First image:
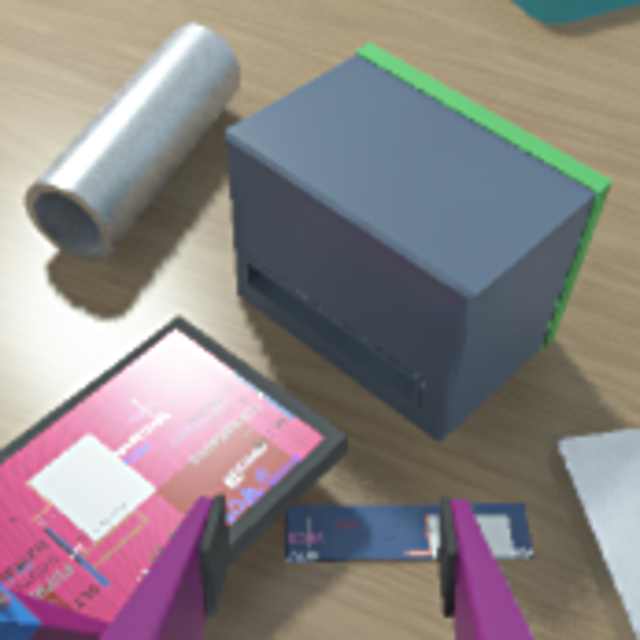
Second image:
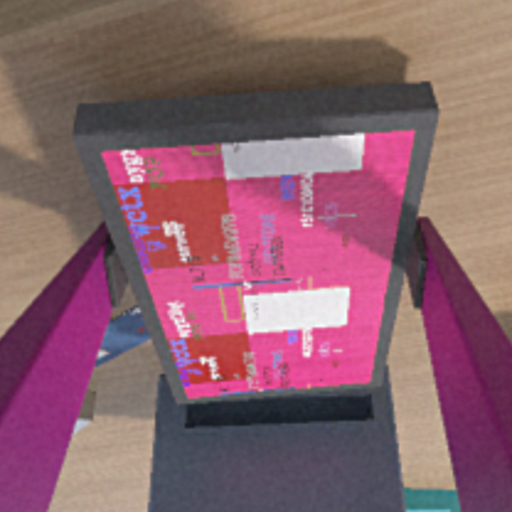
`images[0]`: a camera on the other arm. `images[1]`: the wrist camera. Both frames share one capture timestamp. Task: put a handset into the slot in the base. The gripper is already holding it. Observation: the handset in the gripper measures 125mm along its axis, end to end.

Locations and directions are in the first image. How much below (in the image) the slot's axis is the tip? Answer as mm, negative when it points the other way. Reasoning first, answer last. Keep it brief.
Tip at (261, 380), slot at (327, 330)
Gap along the axis ≈ 27.2 mm
Pushed straight in, it lands at (325, 330)
Its miss has a component of 0.9 px up in the image
Scale that way ≈ 3.38 px/mm
Offset = 0.9 / 3.38 = 0.3 mm
Answer: -0.3
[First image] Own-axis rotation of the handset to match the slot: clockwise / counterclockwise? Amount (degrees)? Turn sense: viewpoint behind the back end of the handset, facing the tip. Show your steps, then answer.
Across its tip, its midline runs from (182, 324) to (347, 442)
Matched to the slot, that would run from (181, 320) to (347, 445)
So it's rolled about 3° counterclockwise
Answer: Clockwise, 3°
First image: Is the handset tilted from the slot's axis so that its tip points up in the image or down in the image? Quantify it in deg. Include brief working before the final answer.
Tip at (261, 380)
50 mm back along its center line: (126, 494)
If it were straight, that would be at (123, 487)
The difference has a component of 7.3 px down in the image
At about 3.89 px/mm, that's 7.3 / 3.89 = 1.9 mm
Its back end leans asin(1.9 / 50) = 2° that way, so its tip points up in the image
Answer: Up, 2°
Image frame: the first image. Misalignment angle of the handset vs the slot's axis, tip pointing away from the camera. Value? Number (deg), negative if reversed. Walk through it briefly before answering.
If it were straight, the handset would be seen about 65° from end-on
It's seen about 67° from end-on
Its back end leans 67 - 65 = 2° away from the camera, so its tip points towards the camera
Answer: -2
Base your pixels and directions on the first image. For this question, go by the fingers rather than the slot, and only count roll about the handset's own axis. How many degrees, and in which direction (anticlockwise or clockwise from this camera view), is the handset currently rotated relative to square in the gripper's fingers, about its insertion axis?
5°, anticlockwise
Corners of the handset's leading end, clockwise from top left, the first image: (180, 315), (346, 434), (347, 449), (184, 332)
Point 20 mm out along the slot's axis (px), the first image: (280, 367)
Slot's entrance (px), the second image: (279, 410)
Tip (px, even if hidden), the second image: (279, 383)
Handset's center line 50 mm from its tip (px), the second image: (273, 308)
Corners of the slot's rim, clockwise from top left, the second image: (186, 401), (371, 394), (374, 419), (184, 428)
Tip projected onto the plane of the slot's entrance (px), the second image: (280, 410)
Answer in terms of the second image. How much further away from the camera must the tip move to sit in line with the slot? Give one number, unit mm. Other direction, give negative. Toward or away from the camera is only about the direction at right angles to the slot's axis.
-0.1
